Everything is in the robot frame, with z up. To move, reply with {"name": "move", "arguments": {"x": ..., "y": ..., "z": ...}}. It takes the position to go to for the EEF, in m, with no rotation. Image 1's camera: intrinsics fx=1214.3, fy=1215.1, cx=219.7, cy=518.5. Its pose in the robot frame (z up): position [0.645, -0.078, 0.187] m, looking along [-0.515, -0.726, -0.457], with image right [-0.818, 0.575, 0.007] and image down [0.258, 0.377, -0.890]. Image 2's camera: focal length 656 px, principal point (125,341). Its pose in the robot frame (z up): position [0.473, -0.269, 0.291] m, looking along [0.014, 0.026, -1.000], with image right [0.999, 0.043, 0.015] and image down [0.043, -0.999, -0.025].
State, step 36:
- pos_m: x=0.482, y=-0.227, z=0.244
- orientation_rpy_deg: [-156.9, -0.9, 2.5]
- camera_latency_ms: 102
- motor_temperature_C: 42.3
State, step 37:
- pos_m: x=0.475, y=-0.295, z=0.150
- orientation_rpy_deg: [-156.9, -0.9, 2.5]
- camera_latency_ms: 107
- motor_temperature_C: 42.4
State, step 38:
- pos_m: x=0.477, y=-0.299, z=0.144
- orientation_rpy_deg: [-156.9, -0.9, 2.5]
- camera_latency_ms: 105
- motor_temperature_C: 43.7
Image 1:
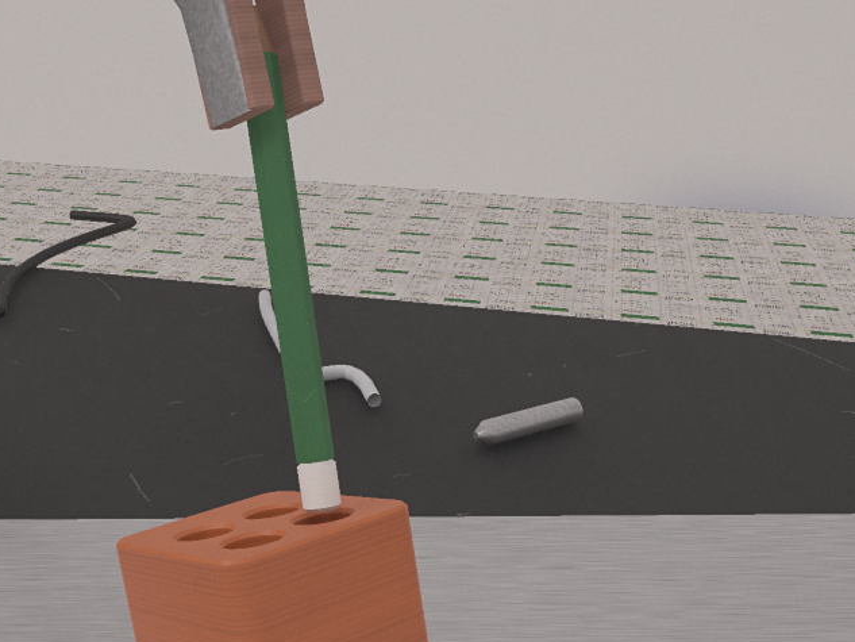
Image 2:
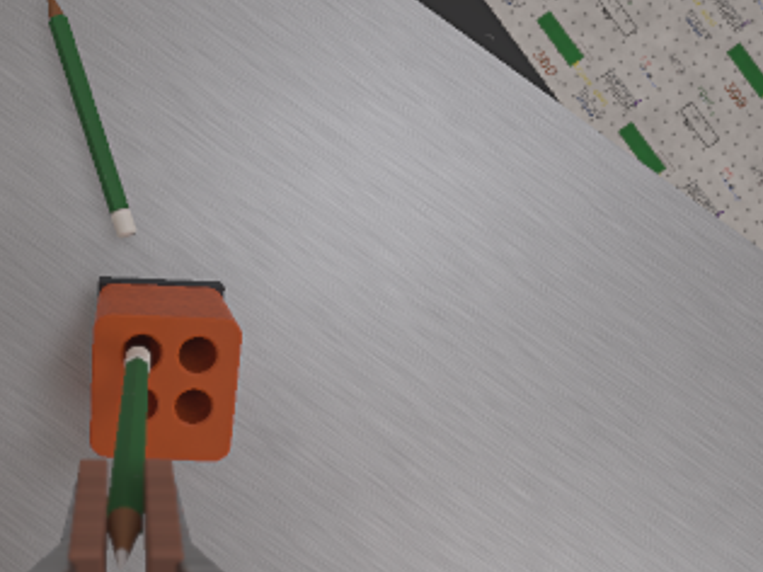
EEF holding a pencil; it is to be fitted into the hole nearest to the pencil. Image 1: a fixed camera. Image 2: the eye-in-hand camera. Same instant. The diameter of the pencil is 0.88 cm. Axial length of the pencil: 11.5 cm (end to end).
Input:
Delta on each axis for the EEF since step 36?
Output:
x=-0.005, y=-0.072, z=-0.100
